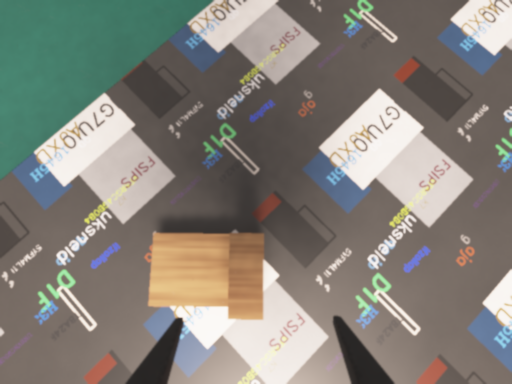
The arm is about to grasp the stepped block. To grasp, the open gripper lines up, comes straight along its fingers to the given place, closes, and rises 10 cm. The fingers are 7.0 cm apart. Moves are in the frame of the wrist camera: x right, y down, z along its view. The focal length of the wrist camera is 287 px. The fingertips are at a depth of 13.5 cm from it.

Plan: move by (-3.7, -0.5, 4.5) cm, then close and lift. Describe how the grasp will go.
A finger hits the stepped block on the way in.

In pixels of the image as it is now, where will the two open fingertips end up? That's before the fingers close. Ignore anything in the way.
(143, 279) and (255, 278)

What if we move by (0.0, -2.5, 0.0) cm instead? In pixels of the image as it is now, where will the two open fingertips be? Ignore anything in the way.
(183, 266) and (333, 265)
